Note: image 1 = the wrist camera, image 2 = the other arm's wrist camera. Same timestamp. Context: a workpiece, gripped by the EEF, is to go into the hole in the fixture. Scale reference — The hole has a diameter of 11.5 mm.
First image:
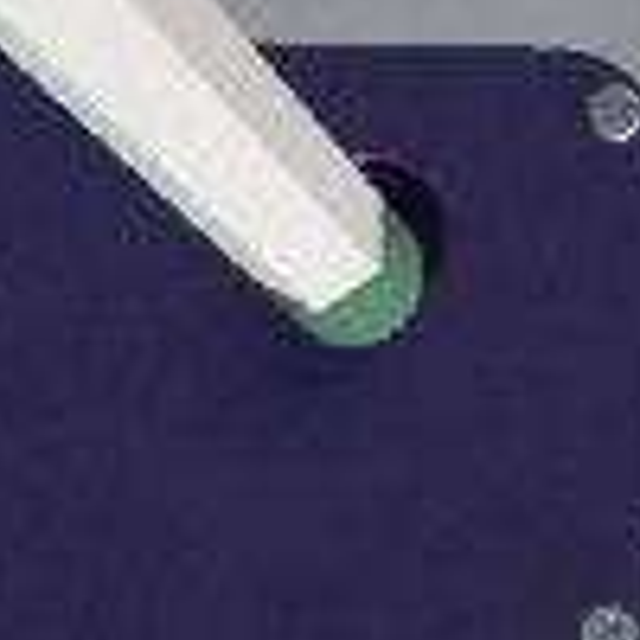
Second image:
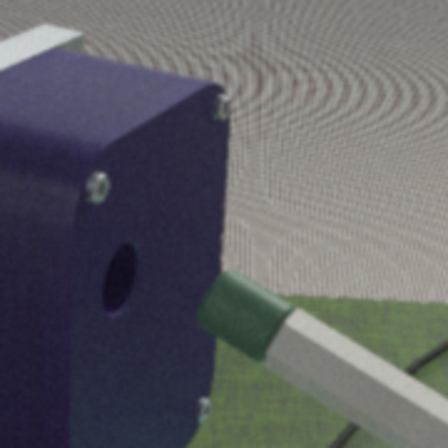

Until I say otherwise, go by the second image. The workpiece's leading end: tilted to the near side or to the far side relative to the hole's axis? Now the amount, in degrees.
near side, 8°
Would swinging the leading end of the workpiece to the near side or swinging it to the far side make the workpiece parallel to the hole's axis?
far side
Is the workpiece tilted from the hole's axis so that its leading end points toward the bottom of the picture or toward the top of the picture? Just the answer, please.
up
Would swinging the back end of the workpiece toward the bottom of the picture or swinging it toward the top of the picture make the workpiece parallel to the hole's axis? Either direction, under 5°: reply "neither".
up
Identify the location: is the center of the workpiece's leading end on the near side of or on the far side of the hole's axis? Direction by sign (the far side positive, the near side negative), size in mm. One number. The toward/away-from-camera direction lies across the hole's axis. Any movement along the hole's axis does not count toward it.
+7.1
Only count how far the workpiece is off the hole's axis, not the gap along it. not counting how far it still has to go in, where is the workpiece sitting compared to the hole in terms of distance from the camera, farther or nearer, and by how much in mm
farther, 7.1 mm
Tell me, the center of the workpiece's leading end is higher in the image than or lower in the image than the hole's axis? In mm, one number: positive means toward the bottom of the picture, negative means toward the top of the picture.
-1.2
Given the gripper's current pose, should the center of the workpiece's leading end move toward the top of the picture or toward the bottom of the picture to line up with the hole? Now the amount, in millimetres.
down, 1.2 mm
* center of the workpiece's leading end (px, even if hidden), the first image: (358, 280)
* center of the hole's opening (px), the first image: (375, 230)
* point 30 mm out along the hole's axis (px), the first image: (417, 131)
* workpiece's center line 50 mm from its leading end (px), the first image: (175, 92)
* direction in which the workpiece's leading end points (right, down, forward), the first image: [0.31, 0.03, 0.95]
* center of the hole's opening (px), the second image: (122, 278)
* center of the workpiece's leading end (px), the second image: (212, 294)
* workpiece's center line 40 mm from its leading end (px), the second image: (427, 427)
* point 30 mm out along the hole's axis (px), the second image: (299, 326)
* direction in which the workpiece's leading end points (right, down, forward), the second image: [-0.85, -0.50, 0.15]
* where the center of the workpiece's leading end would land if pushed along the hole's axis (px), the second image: (142, 276)
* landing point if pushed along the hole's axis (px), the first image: (343, 313)
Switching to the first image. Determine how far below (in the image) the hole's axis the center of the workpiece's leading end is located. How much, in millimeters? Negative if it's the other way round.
+6.8
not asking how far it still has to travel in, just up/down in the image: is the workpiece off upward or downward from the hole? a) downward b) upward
a
